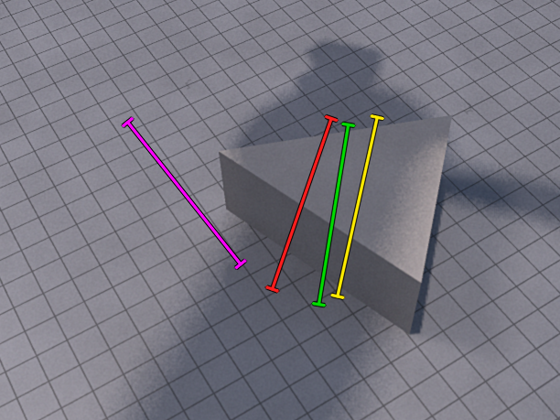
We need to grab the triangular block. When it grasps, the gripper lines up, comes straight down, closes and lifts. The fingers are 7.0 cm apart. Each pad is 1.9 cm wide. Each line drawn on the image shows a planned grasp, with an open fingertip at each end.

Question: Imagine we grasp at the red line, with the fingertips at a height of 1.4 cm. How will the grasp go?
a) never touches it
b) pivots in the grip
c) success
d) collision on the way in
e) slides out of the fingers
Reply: c
